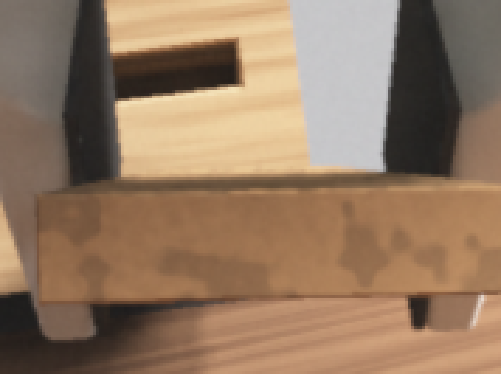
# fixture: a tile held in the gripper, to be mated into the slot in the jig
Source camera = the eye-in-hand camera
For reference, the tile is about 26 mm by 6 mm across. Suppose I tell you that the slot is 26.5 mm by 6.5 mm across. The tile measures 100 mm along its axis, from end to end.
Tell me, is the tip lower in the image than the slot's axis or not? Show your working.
Tip at x=245, y=188, slot at x=147, y=75
Gap along the axis ≈ 2.0 mm
Pushed straight in, it lands at x=244, y=188
Its miss has a component of 112.6 px toward the bottom of the picture
Scale that way ≈ 6.86 px/mm
Offset = 112.6 / 6.86 = 16.4 mm
Final answer: yes

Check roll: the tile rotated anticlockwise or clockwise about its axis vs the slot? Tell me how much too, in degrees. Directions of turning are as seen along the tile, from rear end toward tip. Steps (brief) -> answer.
Across its tip, its midline runs from x=154, y=190 to x=335, y=186
Matched to the slot, that would run from x=155, y=200 to x=334, y=176
So it's rolled about 6° clockwise
Final answer: clockwise, 6°

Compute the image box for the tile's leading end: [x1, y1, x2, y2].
[154, 166, 335, 211]

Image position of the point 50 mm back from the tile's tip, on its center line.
x=253, y=204

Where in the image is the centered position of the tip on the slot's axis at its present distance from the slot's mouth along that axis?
x=146, y=74
